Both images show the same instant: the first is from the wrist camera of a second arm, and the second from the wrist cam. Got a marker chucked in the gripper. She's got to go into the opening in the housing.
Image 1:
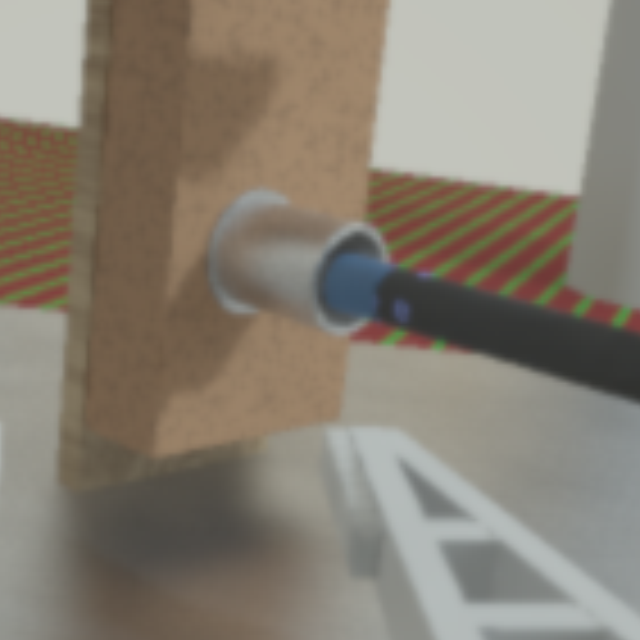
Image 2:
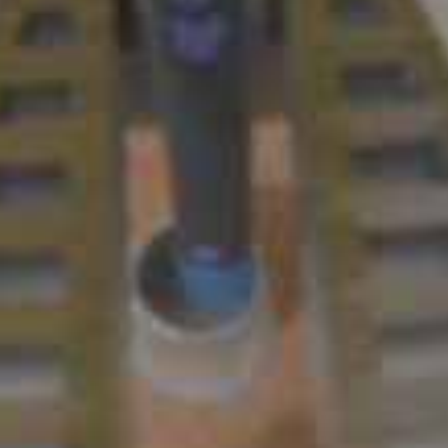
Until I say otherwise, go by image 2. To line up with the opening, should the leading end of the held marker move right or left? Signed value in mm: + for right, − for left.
-3.1
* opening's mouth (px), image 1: [351, 280]
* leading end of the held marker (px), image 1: [340, 280]
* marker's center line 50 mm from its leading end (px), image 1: [562, 345]
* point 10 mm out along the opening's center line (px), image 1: [391, 291]
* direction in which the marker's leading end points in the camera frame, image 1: [-0.65, -0.26, 0.71]
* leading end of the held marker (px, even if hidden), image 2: [216, 272]
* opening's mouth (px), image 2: [195, 273]
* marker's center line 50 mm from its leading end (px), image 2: [206, 116]
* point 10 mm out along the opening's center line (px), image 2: [193, 247]
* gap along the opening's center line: 0.2 mm
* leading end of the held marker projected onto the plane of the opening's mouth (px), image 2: [216, 272]
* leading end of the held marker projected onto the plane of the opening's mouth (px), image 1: [340, 280]
